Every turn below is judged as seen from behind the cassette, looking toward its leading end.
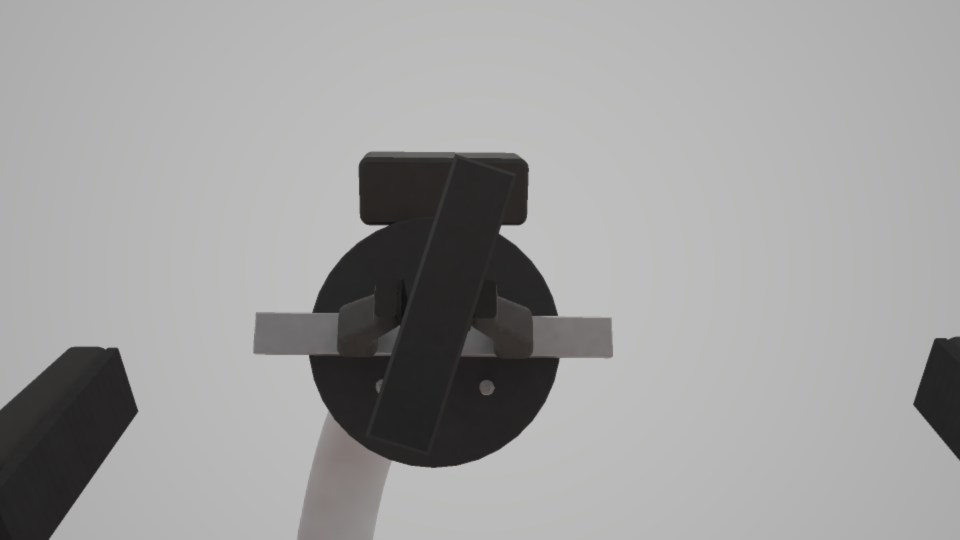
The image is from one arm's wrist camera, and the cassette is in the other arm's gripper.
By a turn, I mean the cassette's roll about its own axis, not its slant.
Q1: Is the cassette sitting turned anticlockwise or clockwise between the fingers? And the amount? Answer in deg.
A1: 17° anticlockwise
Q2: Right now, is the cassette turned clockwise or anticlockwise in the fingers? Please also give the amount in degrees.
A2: 17° anticlockwise
